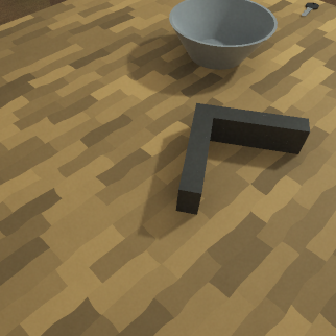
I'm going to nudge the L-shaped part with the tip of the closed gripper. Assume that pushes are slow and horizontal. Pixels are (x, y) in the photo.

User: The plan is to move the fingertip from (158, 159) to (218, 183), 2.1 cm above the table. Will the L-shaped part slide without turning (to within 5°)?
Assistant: No.
